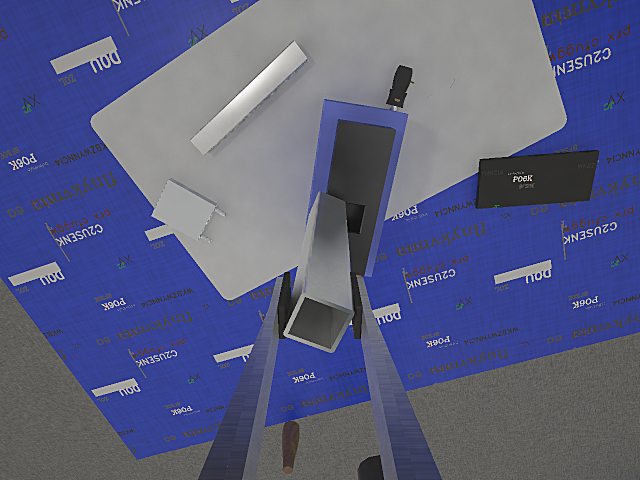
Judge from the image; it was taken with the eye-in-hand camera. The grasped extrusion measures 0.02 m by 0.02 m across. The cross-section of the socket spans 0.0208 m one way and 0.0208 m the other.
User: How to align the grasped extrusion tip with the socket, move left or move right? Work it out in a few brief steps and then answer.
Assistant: Tip at (326, 209), socket at (348, 218)
Gap along the axis ≈ 8.6 mm
Pushed straight in, it lands at (326, 205)
Its miss has a component of 19.5 px left
Scale that way ≈ 1.39 px/mm
Offset = 19.5 / 1.39 = 14.0 mm
Final answer: Right
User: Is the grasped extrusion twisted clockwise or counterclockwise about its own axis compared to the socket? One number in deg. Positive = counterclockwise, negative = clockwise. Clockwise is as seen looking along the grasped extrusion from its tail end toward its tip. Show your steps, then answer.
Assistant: Across its tip, its midline runs from (313, 203) to (340, 214)
Matched to the socket, that would run from (312, 206) to (341, 211)
So it's rolled about 14° clockwise
Final answer: -14
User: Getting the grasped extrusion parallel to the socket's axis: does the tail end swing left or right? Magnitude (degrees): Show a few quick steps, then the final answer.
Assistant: Tip at (326, 209)
50 mm back along its center line: (324, 235)
If it were straight, that would be at (328, 234)
The difference has a component of 3.7 px left
At about 1.76 px/mm, that's 3.7 / 1.76 = 2.1 mm
Its tail end leans asin(2.1 / 50) = 2° that way, so its tip points right
Final answer: Right, 2°
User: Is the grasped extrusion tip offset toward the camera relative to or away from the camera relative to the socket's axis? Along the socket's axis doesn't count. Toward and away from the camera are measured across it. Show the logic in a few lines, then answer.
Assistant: Tip at (326, 209), socket at (348, 218)
Gap along the axis ≈ 8.6 mm
Pushed straight in, it lands at (326, 205)
Its miss has a component of 15.6 px toward the camera
Scale that way ≈ 1.32 px/mm
Offset = 15.6 / 1.32 = 11.8 mm
Final answer: Toward
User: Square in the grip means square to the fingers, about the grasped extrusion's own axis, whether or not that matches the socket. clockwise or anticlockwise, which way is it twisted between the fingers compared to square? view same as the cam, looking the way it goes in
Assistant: clockwise
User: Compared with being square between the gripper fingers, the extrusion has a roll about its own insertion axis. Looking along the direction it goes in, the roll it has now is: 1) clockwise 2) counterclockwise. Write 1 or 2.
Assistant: 1
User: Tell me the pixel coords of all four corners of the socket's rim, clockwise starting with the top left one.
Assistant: (336, 202), (365, 206), (359, 233), (331, 229)
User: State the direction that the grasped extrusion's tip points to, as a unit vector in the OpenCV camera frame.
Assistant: [0.04, -0.38, 0.92]
